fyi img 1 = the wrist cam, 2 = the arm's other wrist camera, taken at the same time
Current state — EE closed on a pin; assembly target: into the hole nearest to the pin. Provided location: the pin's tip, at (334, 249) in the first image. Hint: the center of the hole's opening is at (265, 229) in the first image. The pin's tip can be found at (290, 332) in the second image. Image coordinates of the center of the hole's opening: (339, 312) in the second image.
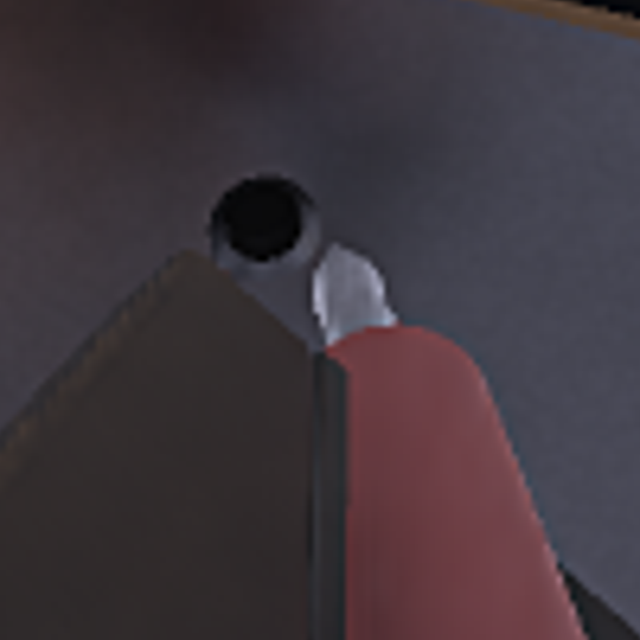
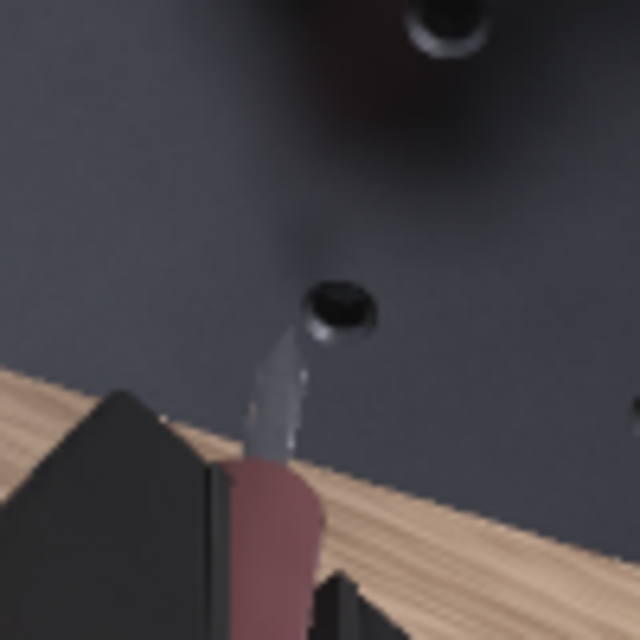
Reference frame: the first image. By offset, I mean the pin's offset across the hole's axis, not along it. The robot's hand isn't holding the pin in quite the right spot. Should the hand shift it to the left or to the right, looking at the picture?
It should shift it to the left.
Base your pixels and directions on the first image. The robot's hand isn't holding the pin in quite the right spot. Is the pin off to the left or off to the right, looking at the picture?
It's off to the right.
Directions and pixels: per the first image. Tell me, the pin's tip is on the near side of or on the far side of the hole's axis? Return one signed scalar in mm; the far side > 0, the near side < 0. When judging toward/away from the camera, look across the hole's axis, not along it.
+0.9
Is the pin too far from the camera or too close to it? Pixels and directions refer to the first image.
Too far from the camera, by 0.9 mm.
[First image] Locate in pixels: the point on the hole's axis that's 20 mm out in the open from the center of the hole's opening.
(310, 395)
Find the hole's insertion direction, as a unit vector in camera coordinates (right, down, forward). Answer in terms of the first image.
[-0.13, -0.25, 0.96]
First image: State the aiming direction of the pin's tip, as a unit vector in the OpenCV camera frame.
[-0.13, -0.26, 0.96]
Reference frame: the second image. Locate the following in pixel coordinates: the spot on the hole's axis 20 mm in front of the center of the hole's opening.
(306, 495)
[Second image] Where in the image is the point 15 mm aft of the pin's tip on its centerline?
(262, 467)
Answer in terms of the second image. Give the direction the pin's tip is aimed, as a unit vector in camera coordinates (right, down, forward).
[0.13, -0.49, 0.86]
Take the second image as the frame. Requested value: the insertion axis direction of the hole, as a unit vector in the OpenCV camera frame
[0.13, -0.50, 0.86]
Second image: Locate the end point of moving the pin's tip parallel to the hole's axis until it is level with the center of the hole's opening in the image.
(295, 308)
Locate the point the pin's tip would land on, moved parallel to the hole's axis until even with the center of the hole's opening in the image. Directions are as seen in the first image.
(327, 227)
